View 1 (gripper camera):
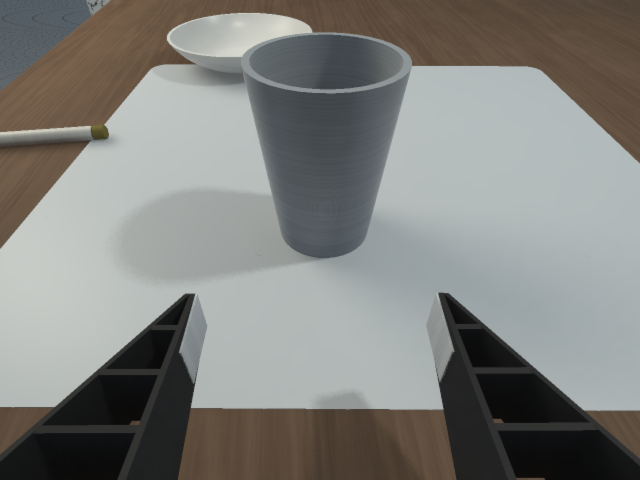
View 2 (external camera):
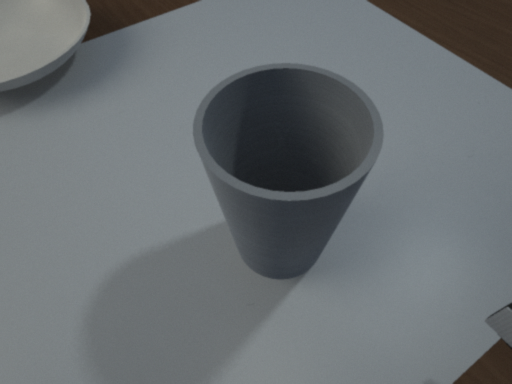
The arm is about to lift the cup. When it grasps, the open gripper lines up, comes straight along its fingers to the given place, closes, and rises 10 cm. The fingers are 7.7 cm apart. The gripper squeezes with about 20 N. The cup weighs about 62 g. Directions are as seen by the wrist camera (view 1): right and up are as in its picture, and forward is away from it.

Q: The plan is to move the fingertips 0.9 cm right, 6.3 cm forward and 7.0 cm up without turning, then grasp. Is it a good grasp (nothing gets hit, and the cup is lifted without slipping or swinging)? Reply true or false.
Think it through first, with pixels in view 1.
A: Open fingertips: [256, 146] and [413, 146]
Their height above the table: 5.4 cm
Way in: clear.
The fingers overlap it by 3.0 cm from their tips.
Width at the pads: 6.3 cm
Once gripped, the pads press on it about 5° from head-on.
Weight: about 62 g
Center of mass: [324, 159]
The pads can hold that.
Answer: true

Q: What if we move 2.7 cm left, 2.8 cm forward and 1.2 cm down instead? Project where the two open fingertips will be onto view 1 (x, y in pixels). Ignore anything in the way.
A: [157, 328] and [346, 327]
